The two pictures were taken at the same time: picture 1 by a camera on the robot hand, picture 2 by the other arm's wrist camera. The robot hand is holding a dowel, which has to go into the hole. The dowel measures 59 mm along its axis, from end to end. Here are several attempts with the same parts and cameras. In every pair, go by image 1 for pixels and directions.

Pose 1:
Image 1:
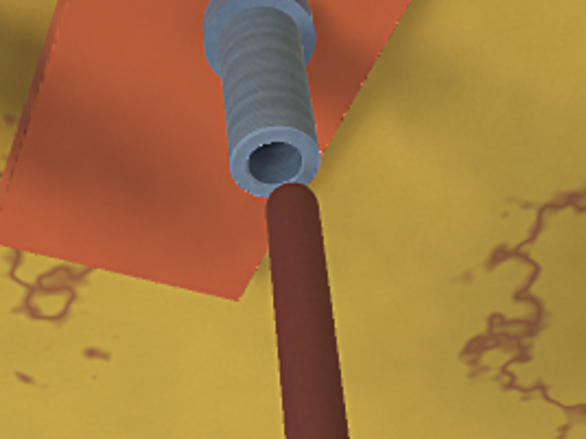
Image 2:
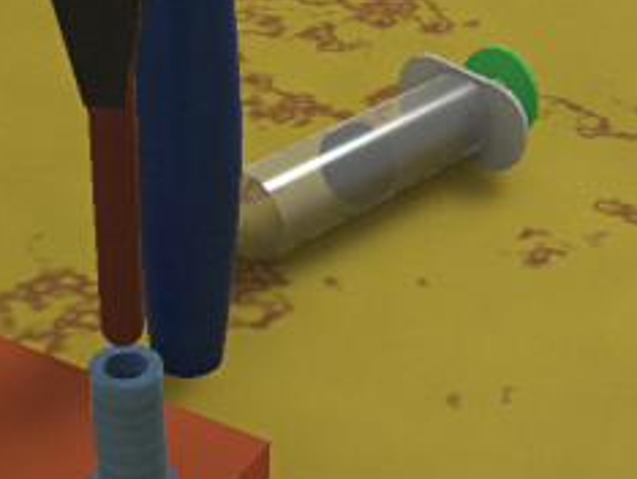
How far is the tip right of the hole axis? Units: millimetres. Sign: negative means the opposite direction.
1.3
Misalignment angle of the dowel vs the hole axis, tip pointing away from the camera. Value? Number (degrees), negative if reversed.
0
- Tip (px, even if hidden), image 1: (290, 191)
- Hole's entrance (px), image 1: (275, 165)
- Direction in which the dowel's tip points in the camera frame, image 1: [-0.04, -0.77, 0.64]

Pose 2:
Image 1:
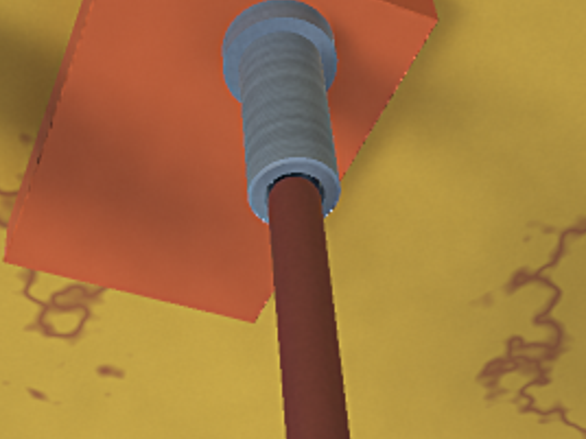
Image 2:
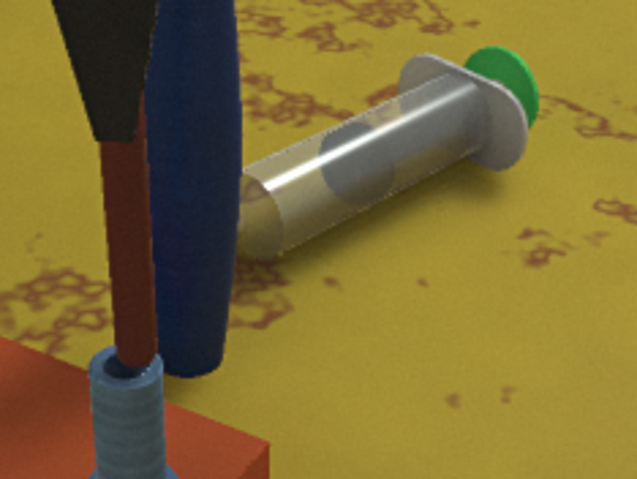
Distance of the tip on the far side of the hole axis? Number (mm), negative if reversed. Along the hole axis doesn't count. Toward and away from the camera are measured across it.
-1.7
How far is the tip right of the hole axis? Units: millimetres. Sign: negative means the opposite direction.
-0.1
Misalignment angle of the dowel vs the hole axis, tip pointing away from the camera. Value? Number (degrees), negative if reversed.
-1
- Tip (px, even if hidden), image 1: (292, 185)
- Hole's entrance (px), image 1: (294, 196)
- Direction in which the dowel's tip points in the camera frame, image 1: [-0.03, -0.78, 0.62]

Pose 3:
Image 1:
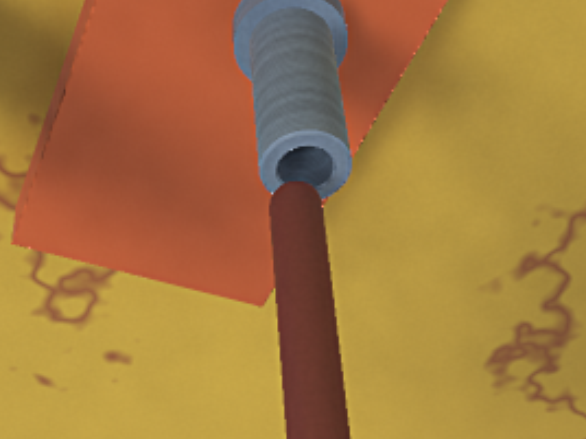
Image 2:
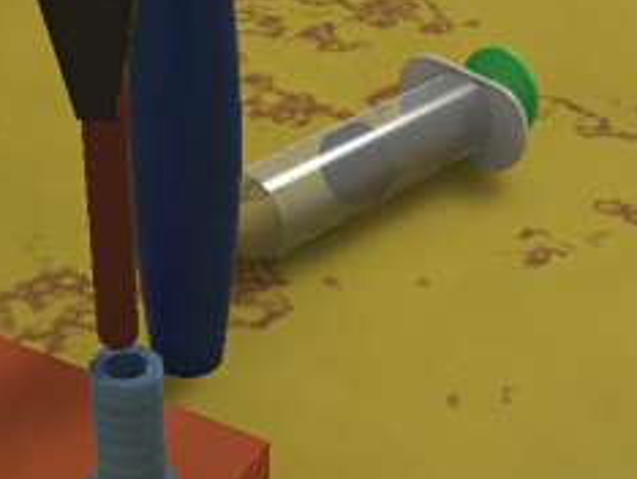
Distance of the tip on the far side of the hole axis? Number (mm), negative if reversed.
1.0
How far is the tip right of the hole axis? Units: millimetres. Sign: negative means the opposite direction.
-1.6
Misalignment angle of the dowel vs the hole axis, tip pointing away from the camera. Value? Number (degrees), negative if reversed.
0
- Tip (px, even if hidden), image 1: (294, 190)
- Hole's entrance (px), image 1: (305, 169)
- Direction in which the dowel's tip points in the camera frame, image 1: [-0.03, -0.77, 0.63]
